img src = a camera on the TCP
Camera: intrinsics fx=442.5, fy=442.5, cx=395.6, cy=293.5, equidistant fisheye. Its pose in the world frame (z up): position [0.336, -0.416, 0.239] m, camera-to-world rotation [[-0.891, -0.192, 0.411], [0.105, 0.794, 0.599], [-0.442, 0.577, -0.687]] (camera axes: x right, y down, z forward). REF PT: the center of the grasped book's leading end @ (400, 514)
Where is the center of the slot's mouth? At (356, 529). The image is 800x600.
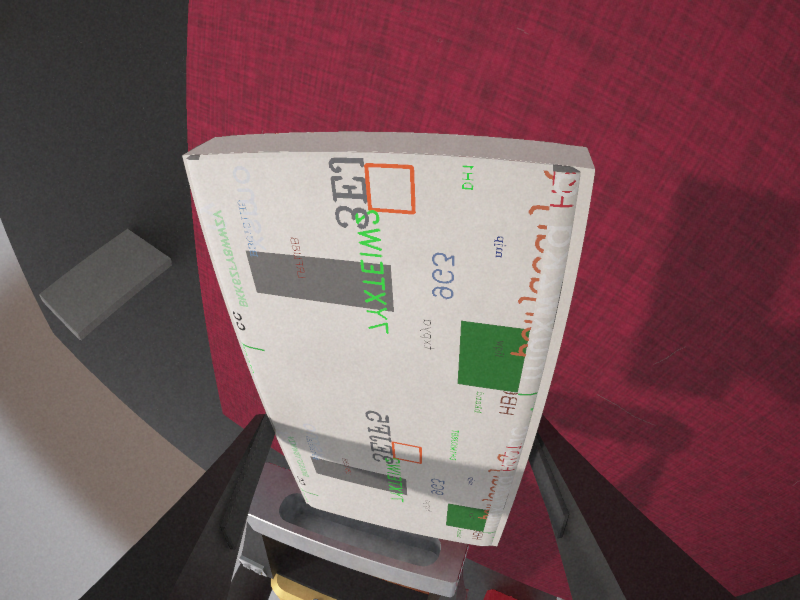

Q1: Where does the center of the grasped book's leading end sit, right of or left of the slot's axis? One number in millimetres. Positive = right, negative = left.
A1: +16
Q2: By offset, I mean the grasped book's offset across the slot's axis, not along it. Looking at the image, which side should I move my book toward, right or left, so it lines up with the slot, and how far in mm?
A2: Left, 16 mm
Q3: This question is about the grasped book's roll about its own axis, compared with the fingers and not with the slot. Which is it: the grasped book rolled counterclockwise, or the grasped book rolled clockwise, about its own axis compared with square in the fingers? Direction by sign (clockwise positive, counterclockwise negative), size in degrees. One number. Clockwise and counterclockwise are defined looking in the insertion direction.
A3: +17
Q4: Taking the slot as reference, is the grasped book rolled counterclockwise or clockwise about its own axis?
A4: counterclockwise
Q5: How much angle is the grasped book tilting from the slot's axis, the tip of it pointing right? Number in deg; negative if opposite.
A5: 0
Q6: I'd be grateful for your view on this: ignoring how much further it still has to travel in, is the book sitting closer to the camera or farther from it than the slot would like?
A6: closer
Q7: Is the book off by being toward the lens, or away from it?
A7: Toward the lens, 11 mm.
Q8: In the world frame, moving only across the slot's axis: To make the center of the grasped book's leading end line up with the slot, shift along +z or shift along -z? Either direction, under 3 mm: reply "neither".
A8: neither
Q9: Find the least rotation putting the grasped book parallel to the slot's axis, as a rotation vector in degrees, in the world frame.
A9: [0, 0, 0]
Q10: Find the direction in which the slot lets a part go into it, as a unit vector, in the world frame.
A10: [0.04, 1.00, 0.04]
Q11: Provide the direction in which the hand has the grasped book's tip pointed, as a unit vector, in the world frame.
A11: [0.04, 1.00, 0.04]
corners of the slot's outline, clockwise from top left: (289, 489), (444, 537), (433, 569), (274, 516)
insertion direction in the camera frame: [0.05, 0.81, 0.59]
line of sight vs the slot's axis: 24 degrees
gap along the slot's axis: 29 mm
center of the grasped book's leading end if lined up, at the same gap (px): (345, 495)
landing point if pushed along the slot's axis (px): (403, 546)
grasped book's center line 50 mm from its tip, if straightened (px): (390, 423)
